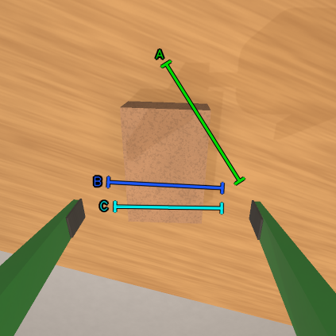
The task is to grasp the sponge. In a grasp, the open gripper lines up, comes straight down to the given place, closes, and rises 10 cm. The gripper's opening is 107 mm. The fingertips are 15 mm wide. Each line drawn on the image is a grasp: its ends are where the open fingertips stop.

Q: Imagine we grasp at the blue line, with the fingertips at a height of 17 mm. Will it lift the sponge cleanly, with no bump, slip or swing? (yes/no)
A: yes
